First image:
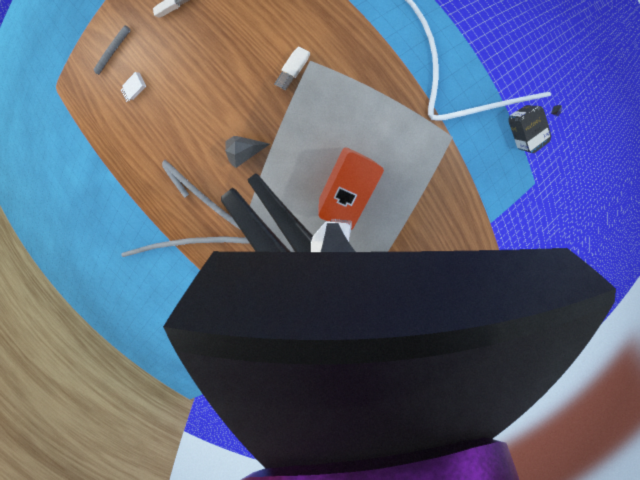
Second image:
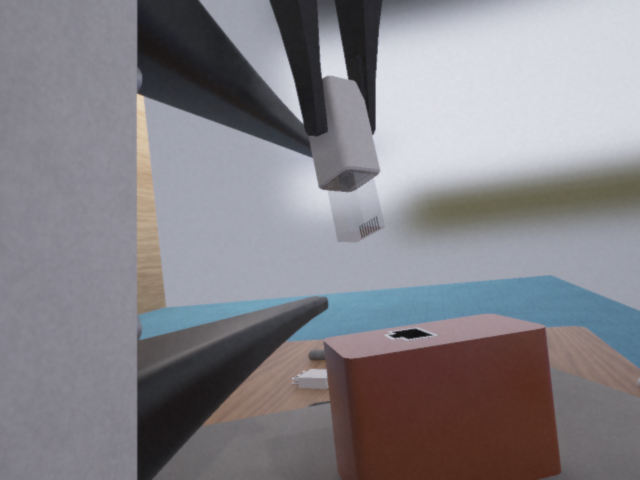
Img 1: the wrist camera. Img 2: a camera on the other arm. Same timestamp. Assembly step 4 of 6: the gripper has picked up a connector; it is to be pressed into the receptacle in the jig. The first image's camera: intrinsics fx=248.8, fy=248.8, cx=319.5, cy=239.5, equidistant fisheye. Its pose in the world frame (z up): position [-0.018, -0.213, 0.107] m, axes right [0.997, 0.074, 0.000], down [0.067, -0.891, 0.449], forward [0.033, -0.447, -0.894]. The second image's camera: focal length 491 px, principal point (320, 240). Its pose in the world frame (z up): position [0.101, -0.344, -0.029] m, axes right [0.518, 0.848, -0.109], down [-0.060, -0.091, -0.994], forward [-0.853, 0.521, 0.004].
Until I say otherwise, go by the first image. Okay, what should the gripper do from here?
Tilt the connector's tail end 13° right and 10° away from the camera, pivoting on its tip. Turn it 24° clockwise, as seen from its tail end. Shift the connector 7 mm right and 8 mm towards the camera. Then guide it straight in.
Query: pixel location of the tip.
(341, 224)
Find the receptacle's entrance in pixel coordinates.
(345, 196)
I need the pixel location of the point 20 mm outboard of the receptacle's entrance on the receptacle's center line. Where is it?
(348, 205)
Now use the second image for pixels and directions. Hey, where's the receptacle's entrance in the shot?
(411, 333)
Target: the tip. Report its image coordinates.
(361, 235)
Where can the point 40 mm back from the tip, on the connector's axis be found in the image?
(332, 98)
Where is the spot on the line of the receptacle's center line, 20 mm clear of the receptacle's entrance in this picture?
(403, 256)
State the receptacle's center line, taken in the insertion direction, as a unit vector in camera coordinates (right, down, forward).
[0.11, 0.99, 0.00]
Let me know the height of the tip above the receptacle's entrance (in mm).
27 mm
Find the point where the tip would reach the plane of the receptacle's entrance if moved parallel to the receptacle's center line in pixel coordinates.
(372, 339)
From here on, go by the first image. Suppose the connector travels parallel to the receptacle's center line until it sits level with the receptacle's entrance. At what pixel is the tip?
(338, 209)
